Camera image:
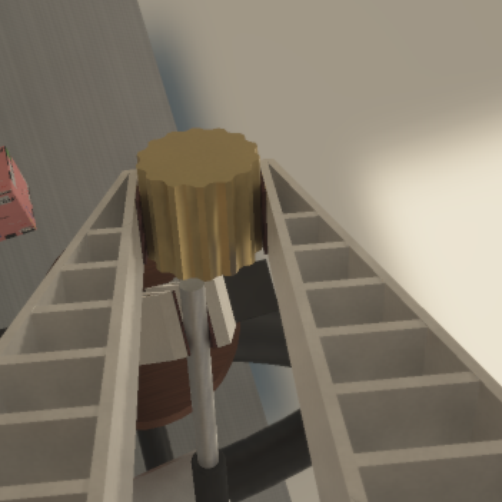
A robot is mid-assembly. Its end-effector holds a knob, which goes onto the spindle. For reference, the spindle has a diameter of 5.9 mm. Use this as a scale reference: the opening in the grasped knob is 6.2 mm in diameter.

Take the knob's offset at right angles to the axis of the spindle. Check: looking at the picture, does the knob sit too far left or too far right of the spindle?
Too far right
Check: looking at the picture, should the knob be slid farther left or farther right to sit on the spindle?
Farther left
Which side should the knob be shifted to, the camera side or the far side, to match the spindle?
The far side, 2.1 mm.
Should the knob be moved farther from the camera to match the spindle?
Yes
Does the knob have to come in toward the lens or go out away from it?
out
